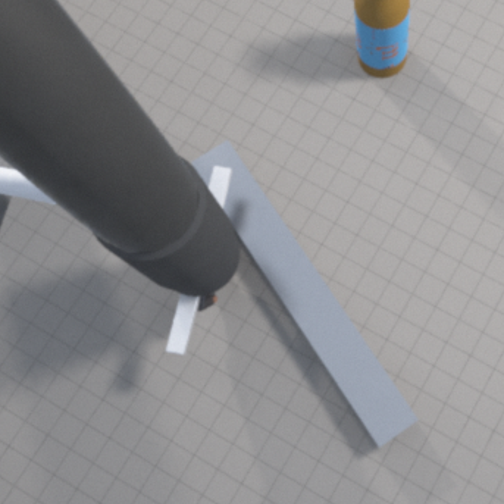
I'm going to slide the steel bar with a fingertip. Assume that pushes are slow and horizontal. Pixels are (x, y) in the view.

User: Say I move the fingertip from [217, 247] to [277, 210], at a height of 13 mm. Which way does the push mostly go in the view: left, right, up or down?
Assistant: right

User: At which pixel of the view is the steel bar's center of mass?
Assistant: [300, 287]

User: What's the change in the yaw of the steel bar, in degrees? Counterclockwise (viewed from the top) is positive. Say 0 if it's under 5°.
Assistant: -20
